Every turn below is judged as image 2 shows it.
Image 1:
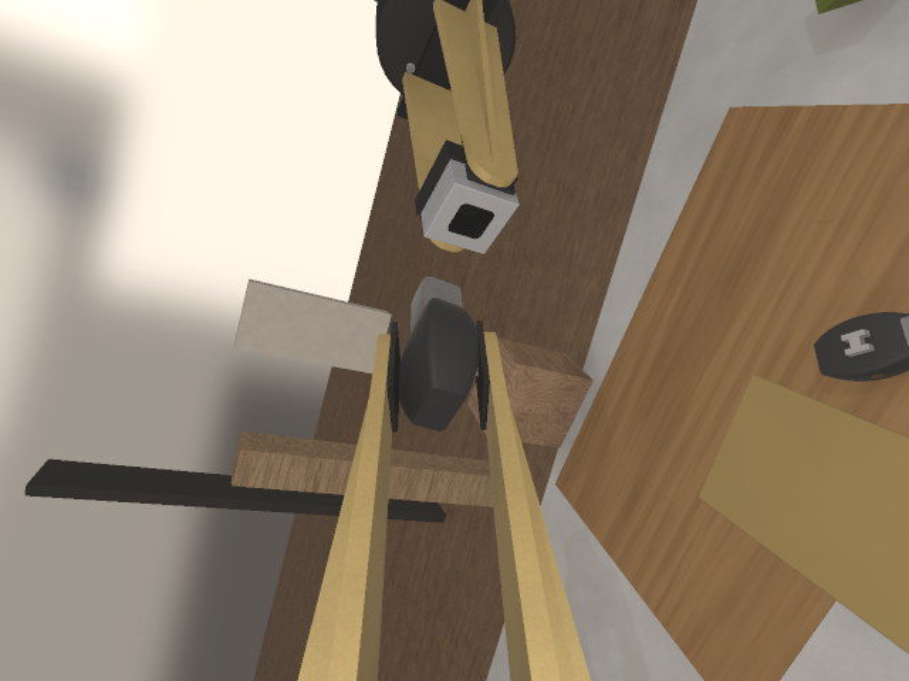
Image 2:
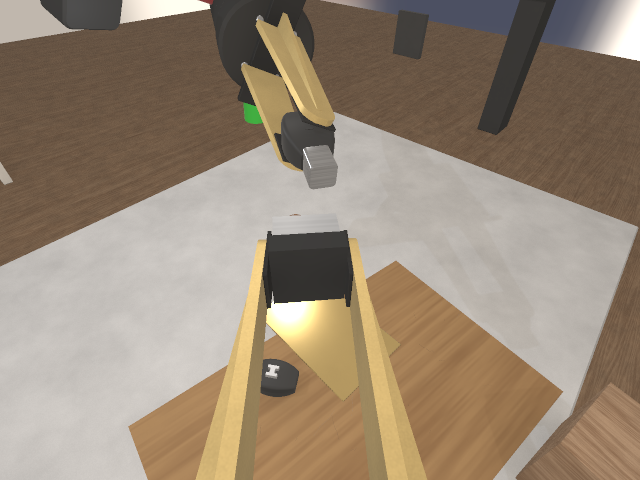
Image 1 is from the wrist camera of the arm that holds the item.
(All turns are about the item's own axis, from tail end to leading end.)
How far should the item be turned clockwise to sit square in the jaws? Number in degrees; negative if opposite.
24
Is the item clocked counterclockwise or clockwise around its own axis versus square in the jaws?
counterclockwise
